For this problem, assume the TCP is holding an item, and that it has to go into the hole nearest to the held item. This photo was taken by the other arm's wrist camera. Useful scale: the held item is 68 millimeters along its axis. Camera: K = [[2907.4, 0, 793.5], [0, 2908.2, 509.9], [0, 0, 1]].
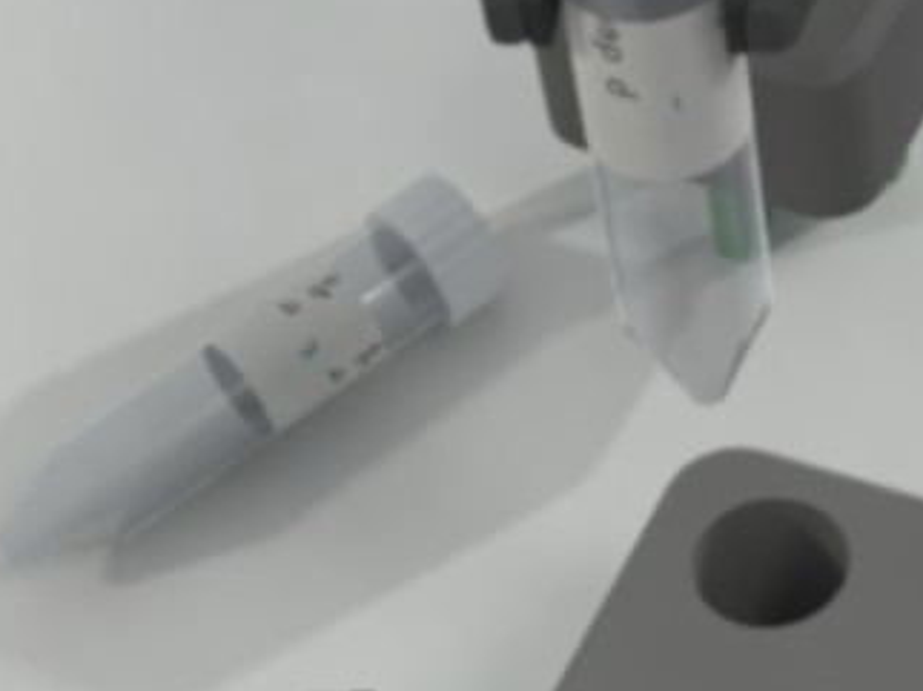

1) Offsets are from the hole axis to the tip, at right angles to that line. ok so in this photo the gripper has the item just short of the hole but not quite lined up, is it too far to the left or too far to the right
too far to the left
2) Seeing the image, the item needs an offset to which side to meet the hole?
The right
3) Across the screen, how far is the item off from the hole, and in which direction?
3.1 mm to the left
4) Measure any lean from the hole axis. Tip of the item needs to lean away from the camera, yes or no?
Yes
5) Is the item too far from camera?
Yes
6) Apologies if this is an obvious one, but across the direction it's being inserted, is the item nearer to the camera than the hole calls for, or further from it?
further
